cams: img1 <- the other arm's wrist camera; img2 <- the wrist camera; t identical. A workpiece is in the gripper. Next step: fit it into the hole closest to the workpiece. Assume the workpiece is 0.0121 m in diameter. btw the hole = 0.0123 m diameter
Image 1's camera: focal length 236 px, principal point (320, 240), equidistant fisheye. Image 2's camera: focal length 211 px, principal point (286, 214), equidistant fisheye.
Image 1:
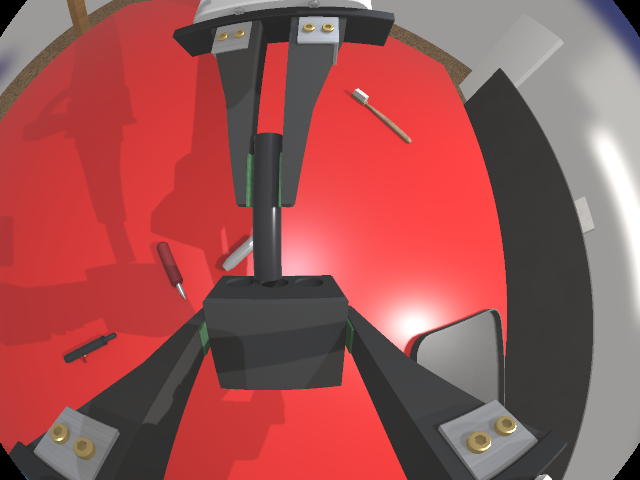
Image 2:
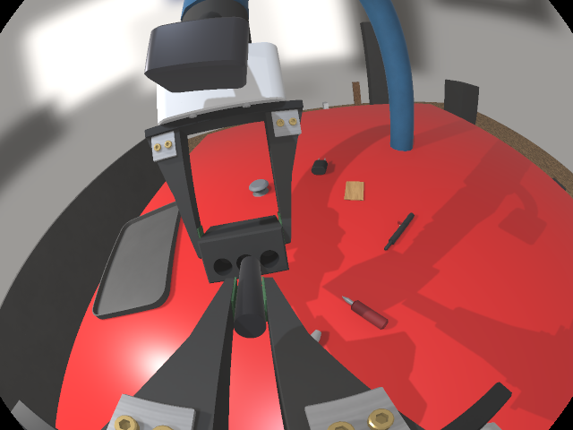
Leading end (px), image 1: (267, 276)
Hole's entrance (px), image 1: (274, 282)
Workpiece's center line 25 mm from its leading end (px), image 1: (266, 218)
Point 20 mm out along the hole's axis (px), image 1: (273, 236)
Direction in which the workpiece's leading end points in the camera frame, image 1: [-0.02, 0.99, 0.16]
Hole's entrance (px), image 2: (246, 263)
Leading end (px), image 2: (250, 265)
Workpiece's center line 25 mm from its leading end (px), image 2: (250, 284)
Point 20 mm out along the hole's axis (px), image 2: (245, 277)
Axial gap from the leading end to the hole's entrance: 2.5 mm
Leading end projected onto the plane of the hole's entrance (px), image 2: (250, 263)
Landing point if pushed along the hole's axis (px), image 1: (268, 282)
